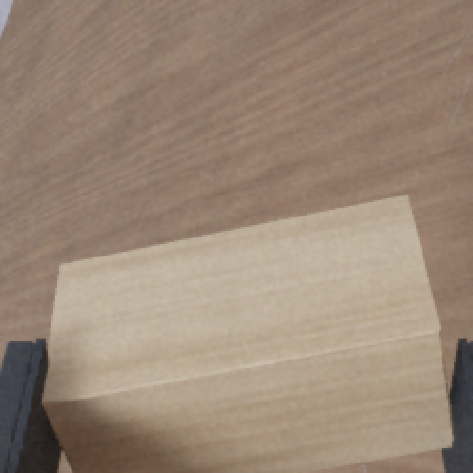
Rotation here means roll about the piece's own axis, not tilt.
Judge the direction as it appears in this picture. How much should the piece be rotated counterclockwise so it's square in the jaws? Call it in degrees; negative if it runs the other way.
-12
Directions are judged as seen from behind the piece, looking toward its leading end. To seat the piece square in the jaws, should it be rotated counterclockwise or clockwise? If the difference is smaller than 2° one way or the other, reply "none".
clockwise
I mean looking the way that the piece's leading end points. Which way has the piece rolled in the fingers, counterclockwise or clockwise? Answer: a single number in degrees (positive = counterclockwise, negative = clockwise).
12
